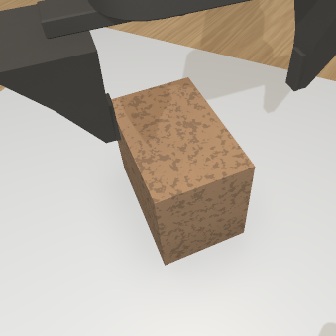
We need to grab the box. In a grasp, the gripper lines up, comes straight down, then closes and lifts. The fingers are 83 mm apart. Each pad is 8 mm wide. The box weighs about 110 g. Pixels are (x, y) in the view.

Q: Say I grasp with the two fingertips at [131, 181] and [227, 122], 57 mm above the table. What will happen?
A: It's held firmly, and lifts cleanly.
